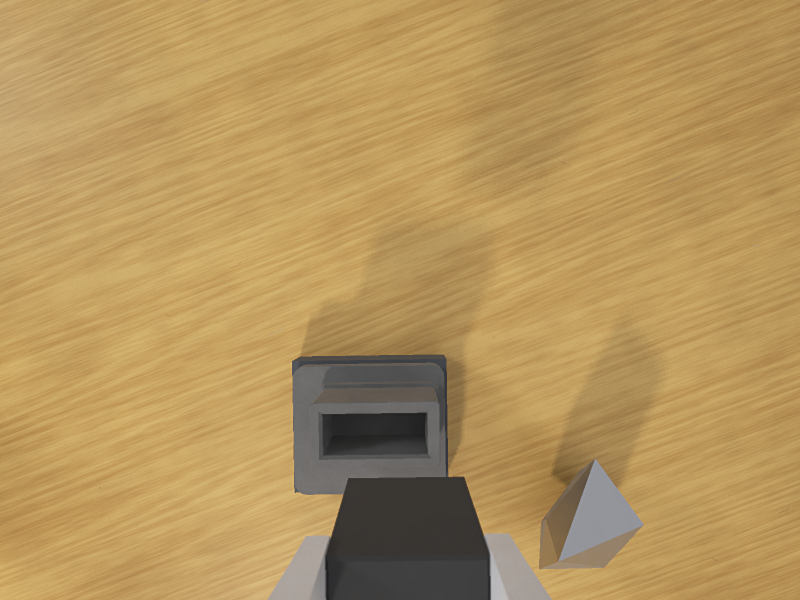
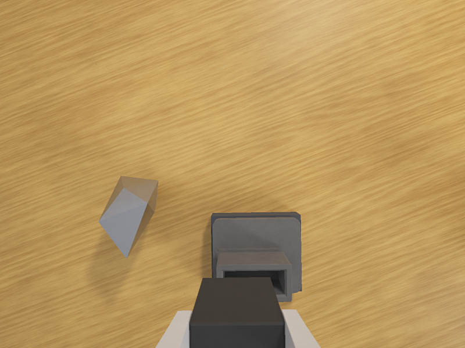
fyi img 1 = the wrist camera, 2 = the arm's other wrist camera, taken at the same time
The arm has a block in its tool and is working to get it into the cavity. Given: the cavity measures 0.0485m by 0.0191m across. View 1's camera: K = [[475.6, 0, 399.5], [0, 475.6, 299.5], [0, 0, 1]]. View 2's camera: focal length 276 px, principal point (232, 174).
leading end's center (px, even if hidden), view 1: (406, 495)
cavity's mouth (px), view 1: (374, 435)
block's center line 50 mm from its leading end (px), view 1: (407, 572)
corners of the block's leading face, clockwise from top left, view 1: (351, 479), (461, 478), (461, 511), (351, 512)
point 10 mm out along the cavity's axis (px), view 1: (373, 441)
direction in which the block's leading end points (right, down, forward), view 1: [0.01, -0.01, 1.00]
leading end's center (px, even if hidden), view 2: (236, 287)
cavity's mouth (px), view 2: (254, 283)
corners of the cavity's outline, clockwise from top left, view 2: (223, 271), (284, 271), (285, 295), (223, 296)
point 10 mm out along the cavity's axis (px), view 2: (255, 288)
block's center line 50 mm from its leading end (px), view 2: (237, 332)
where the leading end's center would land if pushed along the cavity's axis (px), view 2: (236, 268)
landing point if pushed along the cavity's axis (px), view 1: (405, 461)

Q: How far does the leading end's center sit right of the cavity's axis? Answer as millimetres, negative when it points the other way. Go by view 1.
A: 15

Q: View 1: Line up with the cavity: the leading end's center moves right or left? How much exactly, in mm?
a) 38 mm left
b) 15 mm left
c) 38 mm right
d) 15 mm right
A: b

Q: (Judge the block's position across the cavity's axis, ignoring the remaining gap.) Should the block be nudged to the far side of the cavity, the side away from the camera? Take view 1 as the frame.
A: No

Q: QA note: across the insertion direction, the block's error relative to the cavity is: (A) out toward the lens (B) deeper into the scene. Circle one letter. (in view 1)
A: B

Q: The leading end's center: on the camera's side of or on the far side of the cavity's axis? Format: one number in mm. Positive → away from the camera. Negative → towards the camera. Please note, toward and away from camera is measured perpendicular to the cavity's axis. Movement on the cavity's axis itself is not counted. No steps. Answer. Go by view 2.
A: -13

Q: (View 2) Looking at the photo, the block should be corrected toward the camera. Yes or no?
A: No
